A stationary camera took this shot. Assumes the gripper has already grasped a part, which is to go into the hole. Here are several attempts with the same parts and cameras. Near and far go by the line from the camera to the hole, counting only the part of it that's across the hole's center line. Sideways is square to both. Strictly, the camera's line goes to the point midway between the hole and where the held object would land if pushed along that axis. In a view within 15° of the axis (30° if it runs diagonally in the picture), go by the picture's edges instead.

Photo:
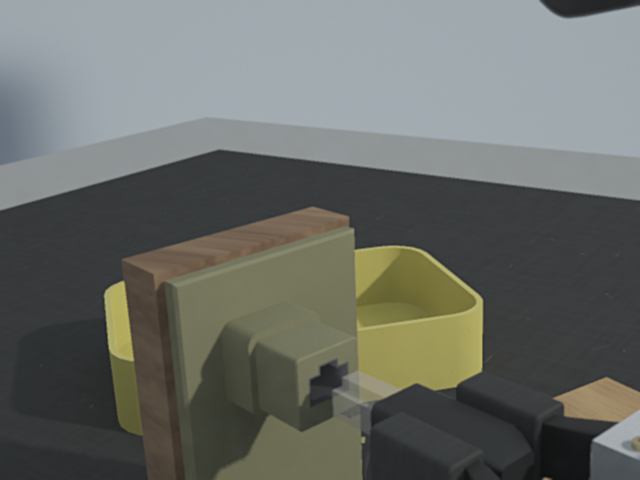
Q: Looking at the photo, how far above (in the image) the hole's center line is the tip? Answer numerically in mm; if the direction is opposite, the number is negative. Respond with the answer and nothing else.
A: 0.0

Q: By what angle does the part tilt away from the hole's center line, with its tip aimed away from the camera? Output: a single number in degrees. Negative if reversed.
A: 0.0

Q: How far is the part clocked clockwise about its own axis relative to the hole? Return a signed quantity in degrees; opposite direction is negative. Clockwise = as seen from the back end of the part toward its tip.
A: 0.0
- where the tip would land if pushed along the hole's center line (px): (329, 384)
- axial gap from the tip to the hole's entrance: 7.5 mm

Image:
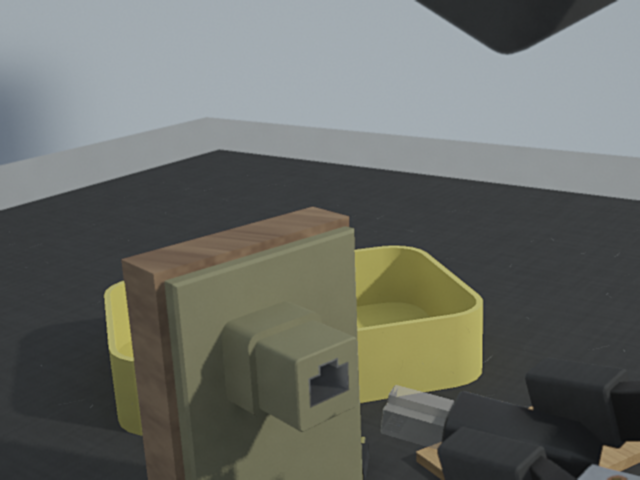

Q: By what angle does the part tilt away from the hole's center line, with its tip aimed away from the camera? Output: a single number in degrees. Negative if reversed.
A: -25.7

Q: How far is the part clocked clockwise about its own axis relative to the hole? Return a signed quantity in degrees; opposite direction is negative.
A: 0.3
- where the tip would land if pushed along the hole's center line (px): (351, 390)
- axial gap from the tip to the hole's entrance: 13.5 mm

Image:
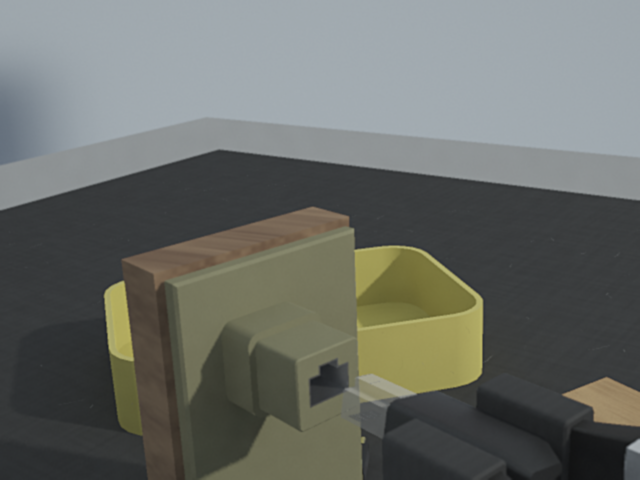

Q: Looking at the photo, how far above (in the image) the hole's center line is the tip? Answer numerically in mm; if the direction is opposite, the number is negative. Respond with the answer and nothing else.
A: 0.3

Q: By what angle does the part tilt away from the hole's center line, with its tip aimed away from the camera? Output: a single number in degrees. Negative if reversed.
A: 0.0

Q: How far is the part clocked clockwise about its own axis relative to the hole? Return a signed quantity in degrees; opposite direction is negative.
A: 10.9
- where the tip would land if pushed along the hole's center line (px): (309, 373)
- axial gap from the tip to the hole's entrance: 17.7 mm

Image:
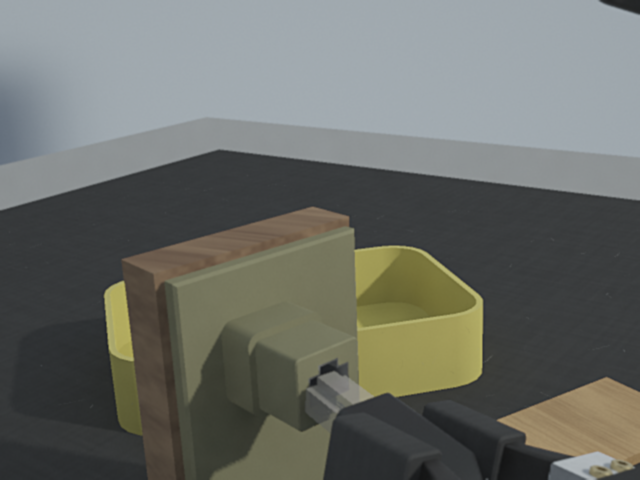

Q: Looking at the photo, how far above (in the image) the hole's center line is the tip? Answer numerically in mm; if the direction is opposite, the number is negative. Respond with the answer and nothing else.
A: -2.4

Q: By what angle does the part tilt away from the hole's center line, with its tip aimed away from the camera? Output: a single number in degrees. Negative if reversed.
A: 1.8

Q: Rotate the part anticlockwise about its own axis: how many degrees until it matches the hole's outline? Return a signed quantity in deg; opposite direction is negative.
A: 0.7
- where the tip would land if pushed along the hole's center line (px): (322, 391)
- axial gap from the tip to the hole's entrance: 1.1 mm
